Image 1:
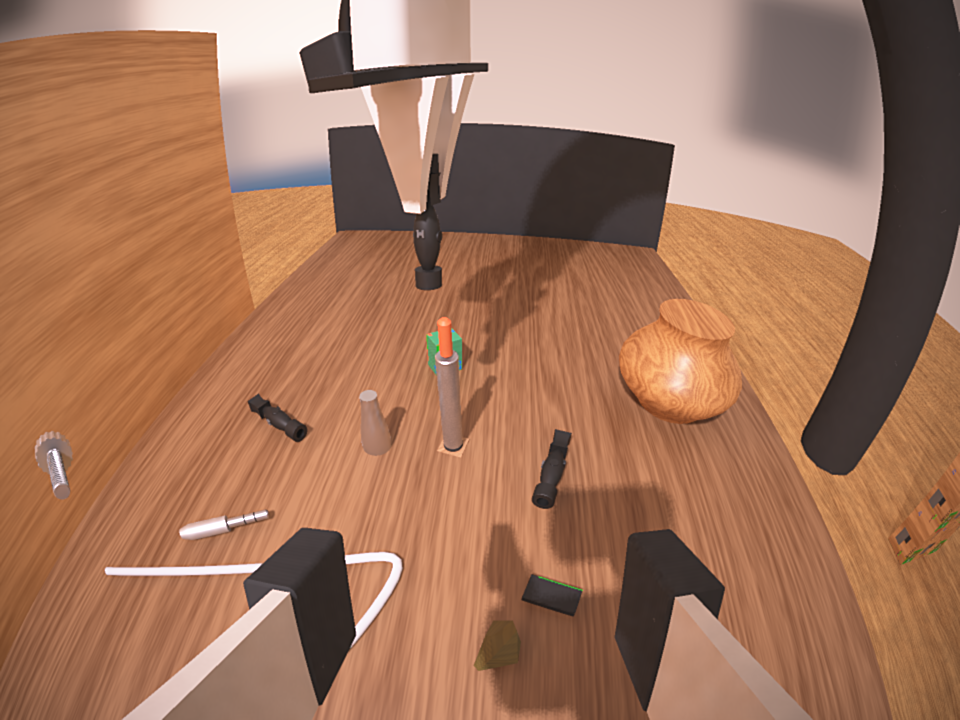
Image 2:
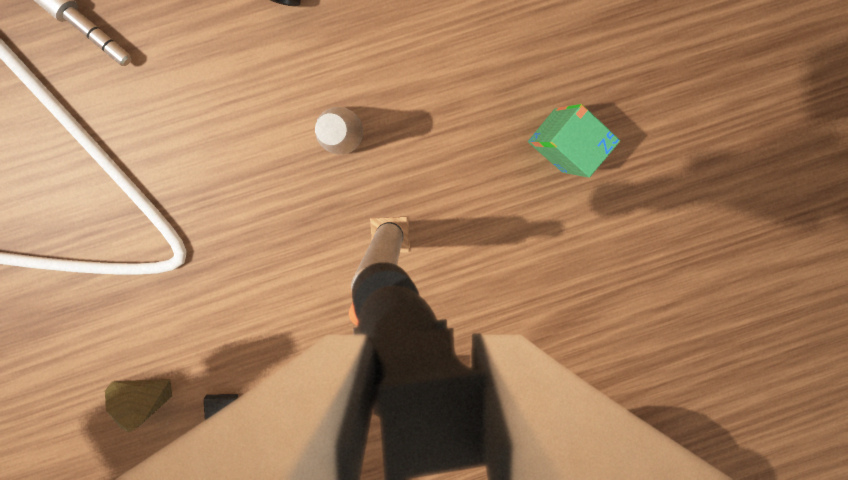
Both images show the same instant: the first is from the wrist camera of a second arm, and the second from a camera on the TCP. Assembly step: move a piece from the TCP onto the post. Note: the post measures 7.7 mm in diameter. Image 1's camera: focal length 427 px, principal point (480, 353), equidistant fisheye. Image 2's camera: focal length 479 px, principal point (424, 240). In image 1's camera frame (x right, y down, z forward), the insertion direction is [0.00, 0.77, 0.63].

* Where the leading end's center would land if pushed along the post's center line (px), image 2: (387, 274)
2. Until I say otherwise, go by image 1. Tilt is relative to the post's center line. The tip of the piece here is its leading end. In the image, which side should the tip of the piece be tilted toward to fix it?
Right
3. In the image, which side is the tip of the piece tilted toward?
Left
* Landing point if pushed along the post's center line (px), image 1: (430, 308)
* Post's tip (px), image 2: (361, 316)
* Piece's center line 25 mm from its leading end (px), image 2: (395, 324)
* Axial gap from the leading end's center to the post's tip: 15.0 mm
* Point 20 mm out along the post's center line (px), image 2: (351, 346)
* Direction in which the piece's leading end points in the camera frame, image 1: [-0.01, 0.88, 0.47]
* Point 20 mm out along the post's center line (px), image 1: (442, 288)
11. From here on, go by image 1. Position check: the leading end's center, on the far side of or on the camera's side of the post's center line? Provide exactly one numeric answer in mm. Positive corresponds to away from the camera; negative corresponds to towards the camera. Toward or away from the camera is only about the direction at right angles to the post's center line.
12.3
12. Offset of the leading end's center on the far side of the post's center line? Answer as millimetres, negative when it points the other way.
12.3
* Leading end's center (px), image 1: (428, 286)
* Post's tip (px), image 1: (444, 319)
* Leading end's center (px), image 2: (382, 292)
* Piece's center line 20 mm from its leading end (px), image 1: (427, 251)
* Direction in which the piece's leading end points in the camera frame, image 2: [-0.18, -0.15, 0.97]
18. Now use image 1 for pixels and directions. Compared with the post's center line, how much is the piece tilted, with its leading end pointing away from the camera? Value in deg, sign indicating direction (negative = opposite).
-11.0
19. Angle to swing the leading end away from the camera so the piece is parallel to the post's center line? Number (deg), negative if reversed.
11.0
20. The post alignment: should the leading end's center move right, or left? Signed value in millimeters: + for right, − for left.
7.1
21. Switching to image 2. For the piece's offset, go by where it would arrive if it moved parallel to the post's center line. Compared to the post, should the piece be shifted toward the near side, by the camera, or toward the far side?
Toward the far side, 13.8 mm.
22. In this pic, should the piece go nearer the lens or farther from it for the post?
Farther
